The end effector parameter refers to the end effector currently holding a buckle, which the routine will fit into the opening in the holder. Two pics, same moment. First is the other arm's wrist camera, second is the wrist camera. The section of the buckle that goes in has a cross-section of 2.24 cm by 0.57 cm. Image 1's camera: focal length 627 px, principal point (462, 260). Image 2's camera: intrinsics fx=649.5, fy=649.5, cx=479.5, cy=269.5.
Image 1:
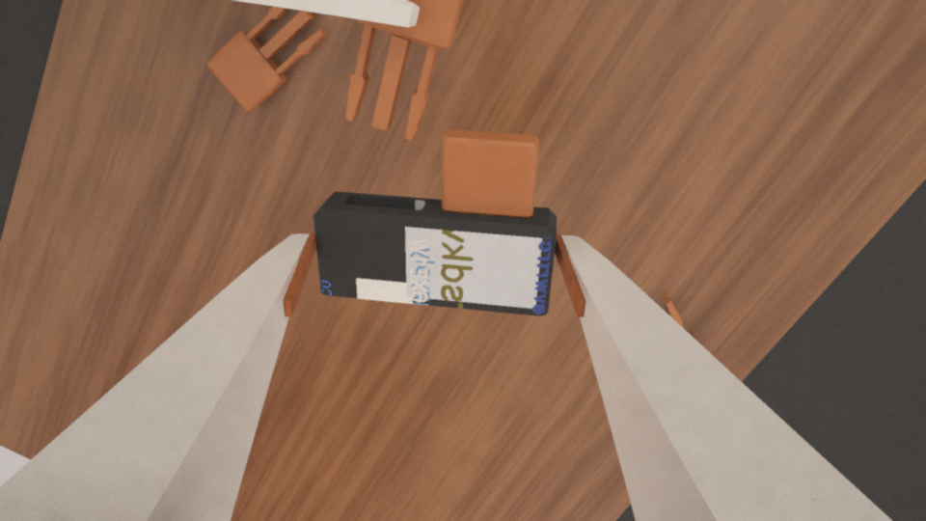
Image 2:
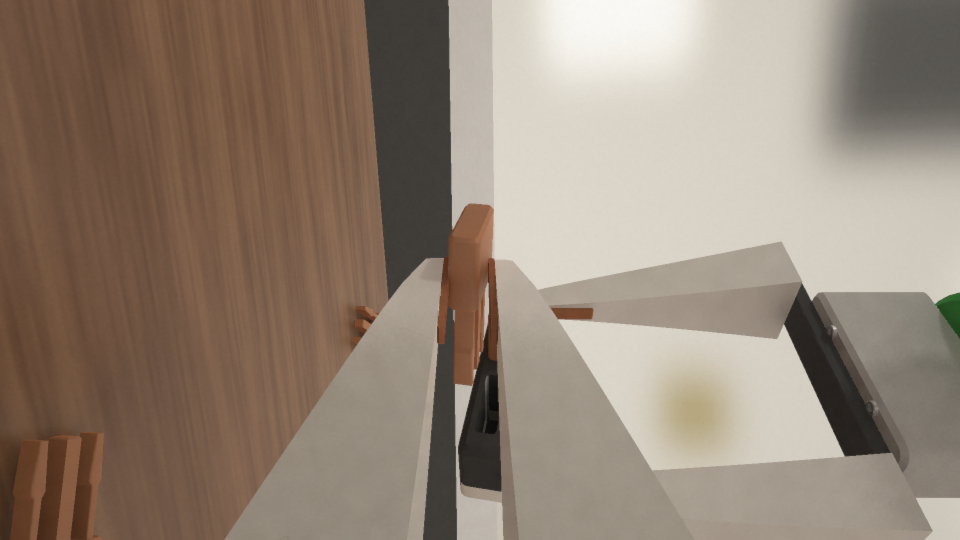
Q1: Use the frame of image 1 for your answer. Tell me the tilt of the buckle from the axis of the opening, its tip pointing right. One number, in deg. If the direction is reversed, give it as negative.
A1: -15
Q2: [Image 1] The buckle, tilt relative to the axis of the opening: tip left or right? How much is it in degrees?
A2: 15° left
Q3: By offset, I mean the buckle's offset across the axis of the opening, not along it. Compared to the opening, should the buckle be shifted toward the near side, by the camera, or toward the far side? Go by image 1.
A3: Toward the near side, 6.9 mm.
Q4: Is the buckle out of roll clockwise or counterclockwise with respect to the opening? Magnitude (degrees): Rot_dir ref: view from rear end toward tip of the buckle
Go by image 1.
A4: 1° counterclockwise
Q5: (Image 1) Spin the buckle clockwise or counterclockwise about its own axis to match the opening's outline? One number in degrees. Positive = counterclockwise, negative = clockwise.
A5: -1
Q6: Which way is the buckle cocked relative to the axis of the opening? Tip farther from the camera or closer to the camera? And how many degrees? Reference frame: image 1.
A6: 4° farther
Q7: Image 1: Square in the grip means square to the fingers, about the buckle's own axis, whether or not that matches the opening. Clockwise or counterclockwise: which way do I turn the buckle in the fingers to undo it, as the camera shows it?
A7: counterclockwise
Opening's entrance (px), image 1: (384, 202)
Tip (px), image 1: (381, 127)
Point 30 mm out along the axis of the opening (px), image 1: (380, 101)
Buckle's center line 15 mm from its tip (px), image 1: (392, 77)
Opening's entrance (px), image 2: (491, 403)
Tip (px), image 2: (469, 365)
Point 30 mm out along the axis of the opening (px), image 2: (490, 343)
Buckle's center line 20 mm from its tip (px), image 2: (470, 310)
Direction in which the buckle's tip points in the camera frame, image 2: [-0.03, 0.89, 0.46]
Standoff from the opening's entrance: 20.8 mm
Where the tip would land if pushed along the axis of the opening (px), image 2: (470, 405)
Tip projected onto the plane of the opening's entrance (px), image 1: (383, 193)
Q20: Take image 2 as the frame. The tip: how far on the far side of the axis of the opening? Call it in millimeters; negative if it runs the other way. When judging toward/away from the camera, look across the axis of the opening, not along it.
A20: -0.7
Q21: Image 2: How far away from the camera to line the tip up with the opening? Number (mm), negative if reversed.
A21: 0.7
